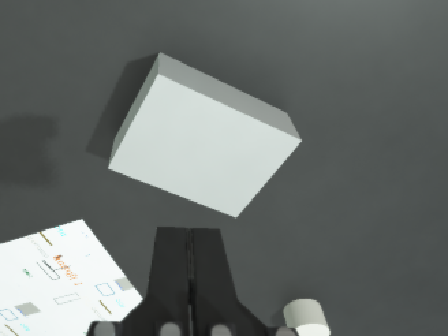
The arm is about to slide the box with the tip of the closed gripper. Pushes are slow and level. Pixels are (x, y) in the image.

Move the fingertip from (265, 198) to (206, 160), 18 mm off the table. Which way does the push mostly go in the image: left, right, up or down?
left

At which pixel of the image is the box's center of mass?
(200, 139)

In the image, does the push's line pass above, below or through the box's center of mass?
Below it

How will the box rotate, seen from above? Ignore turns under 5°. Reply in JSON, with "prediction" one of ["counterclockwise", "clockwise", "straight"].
{"prediction": "clockwise"}
